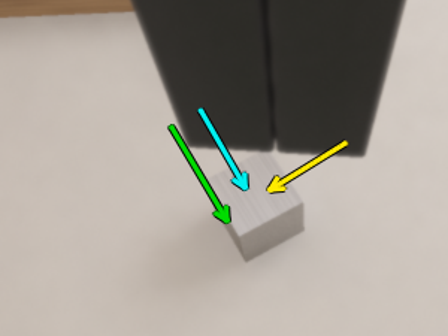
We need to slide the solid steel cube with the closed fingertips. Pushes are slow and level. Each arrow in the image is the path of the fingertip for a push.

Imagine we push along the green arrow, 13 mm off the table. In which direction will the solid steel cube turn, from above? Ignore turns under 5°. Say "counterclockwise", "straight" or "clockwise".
counterclockwise

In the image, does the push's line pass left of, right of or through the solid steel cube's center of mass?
Left of it

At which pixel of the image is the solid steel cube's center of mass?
(256, 206)

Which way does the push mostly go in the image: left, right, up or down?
down

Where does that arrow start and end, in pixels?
From (171, 126) to (227, 220)
